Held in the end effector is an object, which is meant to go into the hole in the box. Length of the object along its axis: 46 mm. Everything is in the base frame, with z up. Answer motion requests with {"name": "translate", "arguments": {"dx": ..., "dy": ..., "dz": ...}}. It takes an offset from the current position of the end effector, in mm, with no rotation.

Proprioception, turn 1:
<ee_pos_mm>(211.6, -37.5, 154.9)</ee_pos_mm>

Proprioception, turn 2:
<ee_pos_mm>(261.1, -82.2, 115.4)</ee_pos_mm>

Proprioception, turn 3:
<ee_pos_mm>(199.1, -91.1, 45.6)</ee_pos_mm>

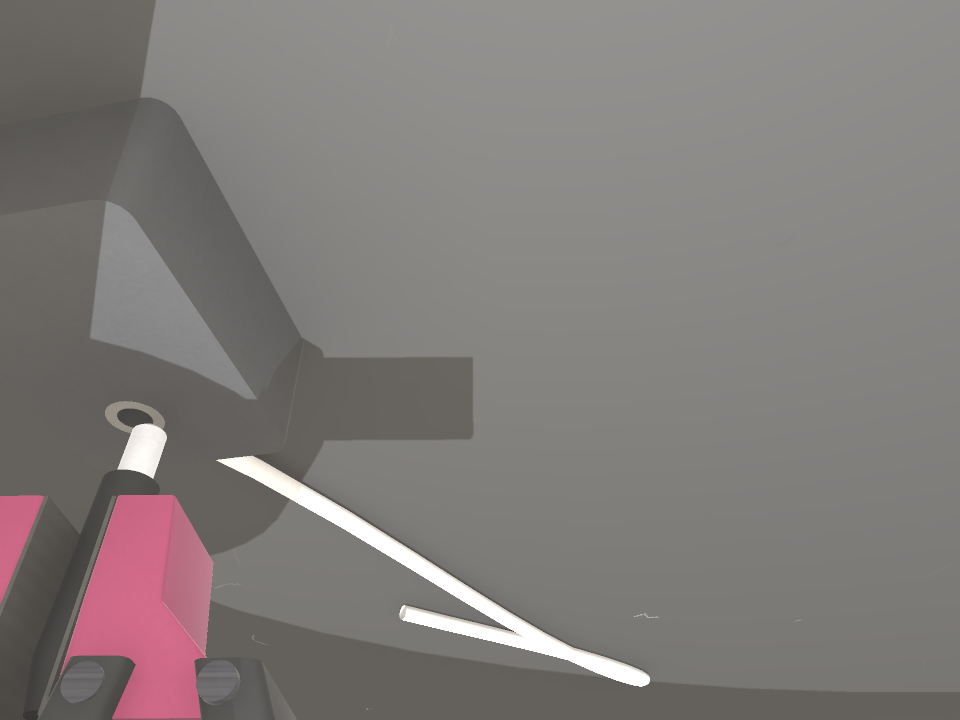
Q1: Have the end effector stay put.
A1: {"name": "translate", "arguments": {"dx": 0.0, "dy": 0.0, "dz": 0.0}}
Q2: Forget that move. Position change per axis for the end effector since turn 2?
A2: (-62.0, -8.9, -69.8)
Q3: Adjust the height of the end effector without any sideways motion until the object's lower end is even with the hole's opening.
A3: {"name": "translate", "arguments": {"dx": 0.0, "dy": 0.0, "dz": -2.0}}
